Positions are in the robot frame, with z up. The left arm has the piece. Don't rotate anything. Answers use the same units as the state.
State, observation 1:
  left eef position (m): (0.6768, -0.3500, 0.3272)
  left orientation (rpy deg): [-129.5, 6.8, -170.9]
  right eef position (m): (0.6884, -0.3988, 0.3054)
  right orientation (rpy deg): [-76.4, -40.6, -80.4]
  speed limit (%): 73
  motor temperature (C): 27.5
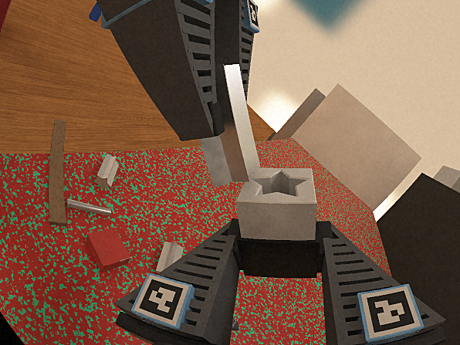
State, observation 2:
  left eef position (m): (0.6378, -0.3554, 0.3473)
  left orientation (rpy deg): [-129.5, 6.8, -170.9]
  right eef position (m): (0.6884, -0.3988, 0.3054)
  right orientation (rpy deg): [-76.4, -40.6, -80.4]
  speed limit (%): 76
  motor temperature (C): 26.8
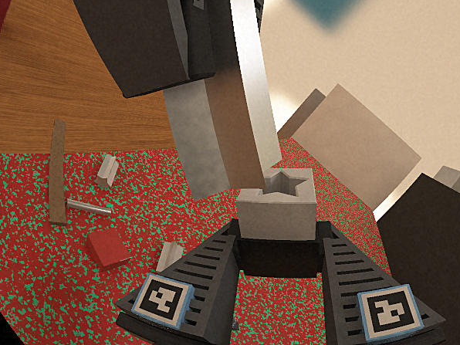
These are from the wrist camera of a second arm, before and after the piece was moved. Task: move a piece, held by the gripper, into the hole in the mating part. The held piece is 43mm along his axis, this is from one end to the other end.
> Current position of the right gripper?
(0.6884, -0.3988, 0.3054)
